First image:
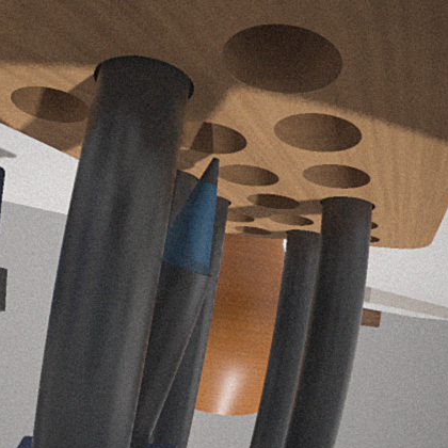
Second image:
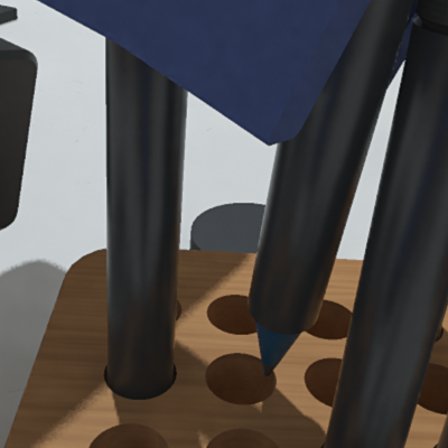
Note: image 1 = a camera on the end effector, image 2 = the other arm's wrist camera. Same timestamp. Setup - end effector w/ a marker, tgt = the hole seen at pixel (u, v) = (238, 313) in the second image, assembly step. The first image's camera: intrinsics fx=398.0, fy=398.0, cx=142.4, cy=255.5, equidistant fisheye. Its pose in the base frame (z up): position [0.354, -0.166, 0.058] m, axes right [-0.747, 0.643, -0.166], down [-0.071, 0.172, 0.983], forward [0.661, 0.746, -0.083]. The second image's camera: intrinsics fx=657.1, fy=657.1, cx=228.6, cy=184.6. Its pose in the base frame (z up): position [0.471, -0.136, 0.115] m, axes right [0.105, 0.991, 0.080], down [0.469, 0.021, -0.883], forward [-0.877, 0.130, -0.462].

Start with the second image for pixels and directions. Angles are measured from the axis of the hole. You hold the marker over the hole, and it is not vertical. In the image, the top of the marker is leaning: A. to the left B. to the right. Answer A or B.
B
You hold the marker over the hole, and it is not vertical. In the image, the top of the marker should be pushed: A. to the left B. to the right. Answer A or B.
A
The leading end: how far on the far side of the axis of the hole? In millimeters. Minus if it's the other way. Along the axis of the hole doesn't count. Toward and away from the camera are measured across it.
-17.0
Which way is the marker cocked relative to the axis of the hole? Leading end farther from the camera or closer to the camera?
farther
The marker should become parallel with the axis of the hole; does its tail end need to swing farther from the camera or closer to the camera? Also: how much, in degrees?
farther, 12.4°
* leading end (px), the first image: [216, 158]
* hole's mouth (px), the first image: [317, 134]
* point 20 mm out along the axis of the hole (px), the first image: [305, 279]
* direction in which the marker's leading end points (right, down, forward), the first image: [0.33, -0.94, -0.07]
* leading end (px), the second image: [266, 373]
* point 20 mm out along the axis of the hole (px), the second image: [247, 227]
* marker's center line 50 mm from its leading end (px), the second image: [323, 141]
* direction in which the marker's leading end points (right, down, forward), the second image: [-0.10, 0.76, 0.64]
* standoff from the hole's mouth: 1.6 mm
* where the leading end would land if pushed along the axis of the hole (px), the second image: [265, 380]
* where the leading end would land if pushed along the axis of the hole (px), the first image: [217, 149]
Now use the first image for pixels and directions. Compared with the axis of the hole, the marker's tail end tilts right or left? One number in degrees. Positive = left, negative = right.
11.4
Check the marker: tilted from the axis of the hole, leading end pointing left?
no
